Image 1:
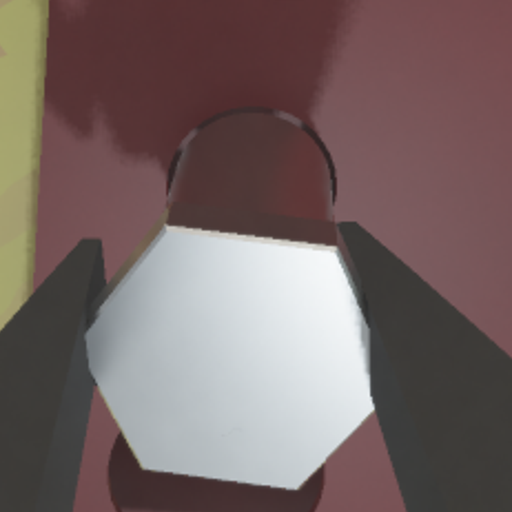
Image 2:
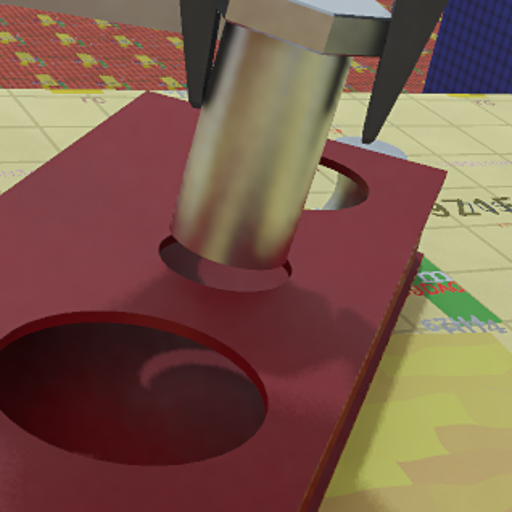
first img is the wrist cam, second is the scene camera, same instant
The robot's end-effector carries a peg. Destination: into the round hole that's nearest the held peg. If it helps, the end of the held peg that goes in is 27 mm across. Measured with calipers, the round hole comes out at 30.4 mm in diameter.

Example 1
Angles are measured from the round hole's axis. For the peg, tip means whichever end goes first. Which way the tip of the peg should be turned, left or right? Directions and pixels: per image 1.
It should be turned to the left.
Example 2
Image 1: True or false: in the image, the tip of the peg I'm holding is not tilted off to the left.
True
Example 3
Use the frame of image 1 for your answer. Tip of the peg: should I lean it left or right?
Left.
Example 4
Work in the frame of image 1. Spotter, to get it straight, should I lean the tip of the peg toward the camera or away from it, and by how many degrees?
Away from the camera, 2°
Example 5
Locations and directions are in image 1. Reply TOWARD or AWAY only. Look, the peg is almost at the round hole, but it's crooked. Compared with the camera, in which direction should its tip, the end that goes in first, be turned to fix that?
AWAY
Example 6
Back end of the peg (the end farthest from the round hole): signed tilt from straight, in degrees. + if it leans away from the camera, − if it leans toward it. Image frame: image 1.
2°
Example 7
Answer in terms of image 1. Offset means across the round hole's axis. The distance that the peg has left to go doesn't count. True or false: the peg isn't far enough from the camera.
True
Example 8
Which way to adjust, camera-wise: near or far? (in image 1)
Far.
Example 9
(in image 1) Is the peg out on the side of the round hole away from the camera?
No
